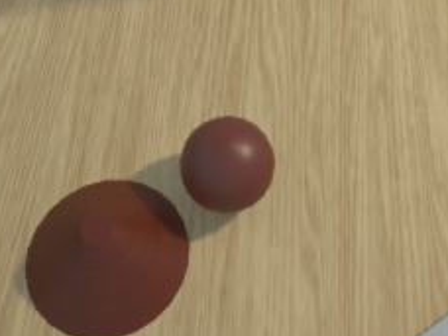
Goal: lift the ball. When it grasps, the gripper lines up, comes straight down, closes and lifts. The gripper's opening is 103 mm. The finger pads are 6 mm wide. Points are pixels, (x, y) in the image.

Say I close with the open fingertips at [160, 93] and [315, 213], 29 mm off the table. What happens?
It's held firmly, and lifts cleanly.
